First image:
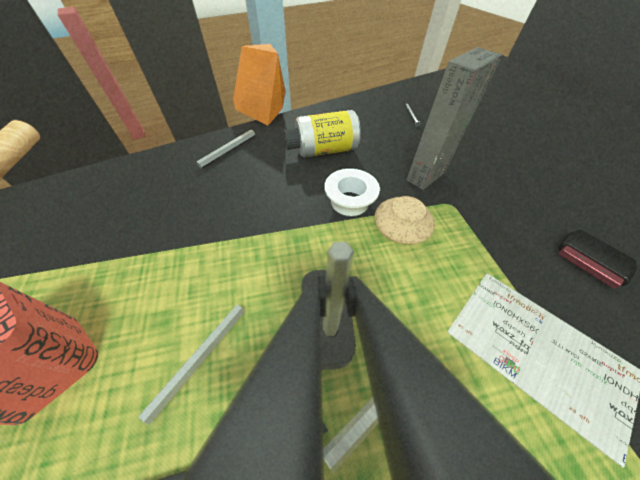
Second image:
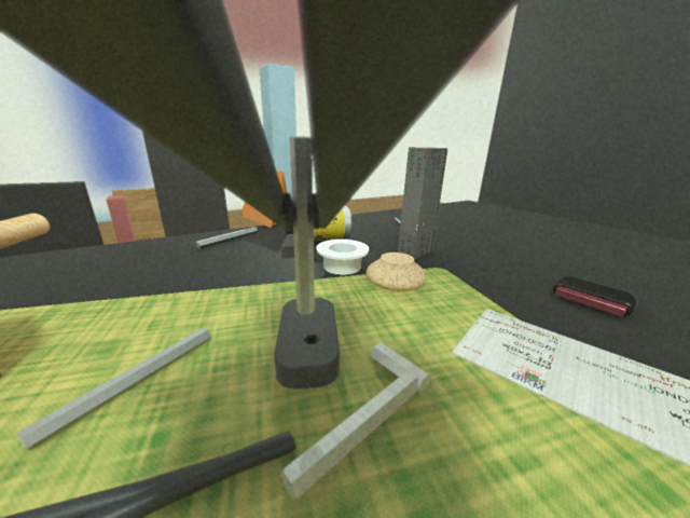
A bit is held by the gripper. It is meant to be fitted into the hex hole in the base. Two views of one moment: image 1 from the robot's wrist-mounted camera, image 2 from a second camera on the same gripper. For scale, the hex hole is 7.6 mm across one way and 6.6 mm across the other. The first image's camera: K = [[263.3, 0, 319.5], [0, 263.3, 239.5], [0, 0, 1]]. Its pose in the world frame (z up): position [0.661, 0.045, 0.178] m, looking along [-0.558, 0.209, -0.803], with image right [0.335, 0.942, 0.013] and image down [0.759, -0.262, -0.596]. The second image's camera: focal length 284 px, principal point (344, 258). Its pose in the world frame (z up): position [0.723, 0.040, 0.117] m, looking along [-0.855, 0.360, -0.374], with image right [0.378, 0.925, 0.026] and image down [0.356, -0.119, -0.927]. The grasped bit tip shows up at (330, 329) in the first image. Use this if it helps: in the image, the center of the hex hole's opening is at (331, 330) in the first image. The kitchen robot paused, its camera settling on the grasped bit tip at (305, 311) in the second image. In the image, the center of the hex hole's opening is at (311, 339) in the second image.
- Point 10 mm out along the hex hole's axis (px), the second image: (311, 320)
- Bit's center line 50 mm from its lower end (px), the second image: (302, 186)
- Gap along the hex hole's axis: 18.3 mm
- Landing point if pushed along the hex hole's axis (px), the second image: (307, 347)
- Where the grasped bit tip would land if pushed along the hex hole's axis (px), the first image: (328, 340)
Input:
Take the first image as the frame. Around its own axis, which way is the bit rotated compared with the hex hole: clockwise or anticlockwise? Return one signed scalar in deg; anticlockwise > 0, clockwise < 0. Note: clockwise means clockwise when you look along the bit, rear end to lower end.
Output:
-3
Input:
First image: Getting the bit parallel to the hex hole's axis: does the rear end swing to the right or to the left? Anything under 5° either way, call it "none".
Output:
none
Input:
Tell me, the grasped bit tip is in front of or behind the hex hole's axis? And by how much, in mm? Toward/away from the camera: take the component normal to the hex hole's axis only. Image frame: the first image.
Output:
In front, 5.6 mm
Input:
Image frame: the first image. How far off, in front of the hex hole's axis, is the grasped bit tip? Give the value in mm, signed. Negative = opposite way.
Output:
5.6
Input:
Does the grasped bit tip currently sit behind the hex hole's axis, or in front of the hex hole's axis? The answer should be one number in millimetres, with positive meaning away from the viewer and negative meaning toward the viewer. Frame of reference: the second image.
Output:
-5.2
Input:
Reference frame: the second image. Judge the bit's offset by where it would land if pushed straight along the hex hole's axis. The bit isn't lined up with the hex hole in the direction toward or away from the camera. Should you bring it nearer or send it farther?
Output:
Farther
